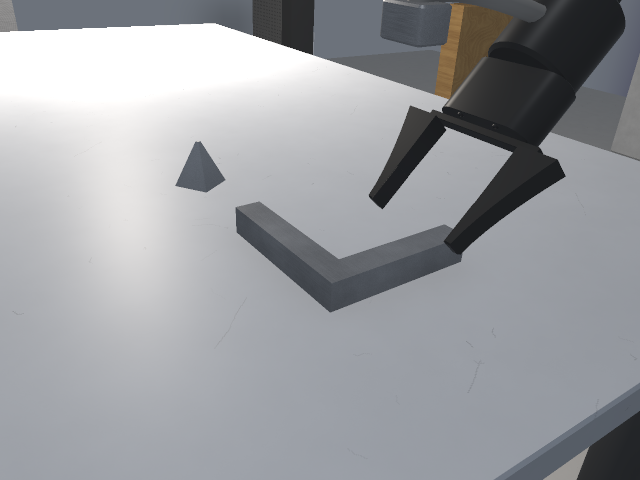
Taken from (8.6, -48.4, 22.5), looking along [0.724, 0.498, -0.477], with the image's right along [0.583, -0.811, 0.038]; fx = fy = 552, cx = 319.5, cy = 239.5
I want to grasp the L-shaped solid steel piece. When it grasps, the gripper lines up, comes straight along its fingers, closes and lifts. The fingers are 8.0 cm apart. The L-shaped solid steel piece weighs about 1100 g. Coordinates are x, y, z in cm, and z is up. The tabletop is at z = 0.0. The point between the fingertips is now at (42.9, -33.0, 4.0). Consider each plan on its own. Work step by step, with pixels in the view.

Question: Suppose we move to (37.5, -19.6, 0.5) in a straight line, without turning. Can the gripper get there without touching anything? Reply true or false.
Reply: Path of the gripper's tip: (410, 224) to (230, 237)
Height above the table: 4.0 cm to 0.5 cm
After 4.6 cm, a finger hits the L-shaped solid steel piece at (388, 255).
Answer: false

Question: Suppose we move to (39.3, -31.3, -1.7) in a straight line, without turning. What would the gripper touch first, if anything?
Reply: Path of the gripper's tip: (410, 224) to (359, 300)
Height above the table: 4.0 cm to -1.7 cm
After 4.3 cm, a finger hits the table at (419, 301).
Answer: The table

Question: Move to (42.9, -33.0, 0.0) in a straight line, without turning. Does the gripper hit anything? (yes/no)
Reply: Path of the gripper's tip: (410, 224) to (404, 269)
Height above the table: 4.0 cm to 0.0 cm
After 3.6 cm, a finger hits the table at (445, 293).
Answer: yes
